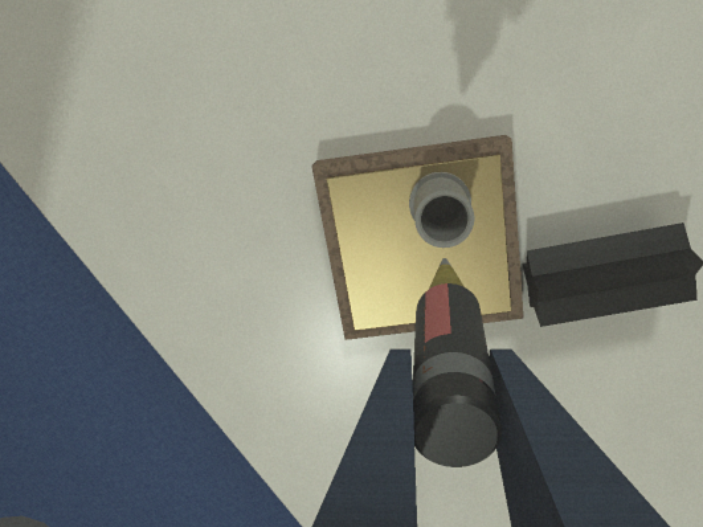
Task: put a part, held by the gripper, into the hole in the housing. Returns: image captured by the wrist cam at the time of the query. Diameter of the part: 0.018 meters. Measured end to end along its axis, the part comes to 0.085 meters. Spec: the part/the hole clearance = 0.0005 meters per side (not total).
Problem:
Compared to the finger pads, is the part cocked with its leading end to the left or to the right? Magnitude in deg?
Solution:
Right, 2.6°

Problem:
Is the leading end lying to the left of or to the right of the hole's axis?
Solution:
Left

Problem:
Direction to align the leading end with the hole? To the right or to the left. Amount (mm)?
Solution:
Right, 3.5 mm

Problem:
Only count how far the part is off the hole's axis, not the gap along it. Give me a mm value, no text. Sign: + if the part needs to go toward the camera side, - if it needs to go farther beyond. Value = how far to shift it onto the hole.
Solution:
4.1

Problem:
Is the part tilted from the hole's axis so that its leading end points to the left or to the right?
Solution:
Right

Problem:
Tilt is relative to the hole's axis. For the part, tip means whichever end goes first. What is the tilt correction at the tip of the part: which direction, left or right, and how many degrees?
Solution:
Left, 3.5°

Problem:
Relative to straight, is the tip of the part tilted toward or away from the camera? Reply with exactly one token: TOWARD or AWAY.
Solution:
TOWARD

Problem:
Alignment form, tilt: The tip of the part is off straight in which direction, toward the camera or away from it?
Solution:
The tip is off straight by 3.2° toward the camera.

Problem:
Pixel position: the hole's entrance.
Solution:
(444, 219)

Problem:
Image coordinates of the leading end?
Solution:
(444, 260)

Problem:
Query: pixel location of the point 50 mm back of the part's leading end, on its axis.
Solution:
(449, 339)

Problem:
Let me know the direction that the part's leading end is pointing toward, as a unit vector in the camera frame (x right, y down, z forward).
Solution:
[0.05, -0.39, 0.92]

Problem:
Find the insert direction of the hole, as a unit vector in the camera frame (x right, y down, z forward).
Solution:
[0.00, -0.33, 0.94]

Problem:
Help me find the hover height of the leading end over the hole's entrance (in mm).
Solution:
34.5 mm
